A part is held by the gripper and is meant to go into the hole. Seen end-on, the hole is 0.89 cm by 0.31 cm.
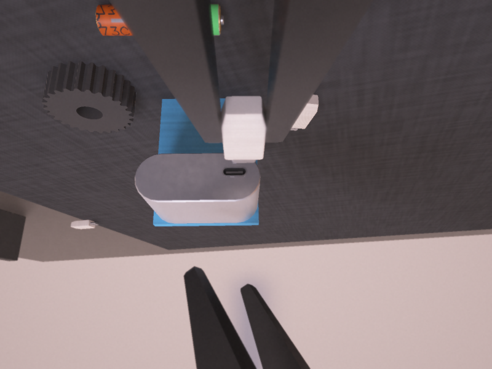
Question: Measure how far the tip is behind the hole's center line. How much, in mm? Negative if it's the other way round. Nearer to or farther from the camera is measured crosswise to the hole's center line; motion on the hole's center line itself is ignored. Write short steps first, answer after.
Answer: Tip at (243, 159), hole at (234, 171)
Gap along the axis ≈ 17.4 mm
Pushed straight in, it lands at (244, 178)
Its miss has a component of 6.9 px toward the viewer
Scale that way ≈ 2.39 px/mm
Offset = 6.9 / 2.39 = 2.9 mm
Final answer: -2.9
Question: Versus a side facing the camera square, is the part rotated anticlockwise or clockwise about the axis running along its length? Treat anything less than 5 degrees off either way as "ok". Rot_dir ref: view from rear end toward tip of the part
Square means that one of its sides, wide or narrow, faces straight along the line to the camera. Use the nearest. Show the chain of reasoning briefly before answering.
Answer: Across its tip, its midline runs from (232, 160) to (255, 159)
Square to the camera, that would run from (232, 159) to (255, 159)
So it's rolled about 0°
Final answer: ok
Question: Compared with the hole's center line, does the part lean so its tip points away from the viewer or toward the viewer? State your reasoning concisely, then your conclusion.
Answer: Tip at (243, 159)
30 mm back along its center line: (243, 109)
If it were straight, that would be at (243, 114)
The difference has a component of 5.1 px away from the viewer
At about 3.28 px/mm, that's 5.1 / 3.28 = 1.6 mm
Its rear end leans asin(1.6 / 30) = 3° that way, so its tip points toward the viewer
Final answer: toward
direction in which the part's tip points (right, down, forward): [-0.01, 0.38, 0.93]
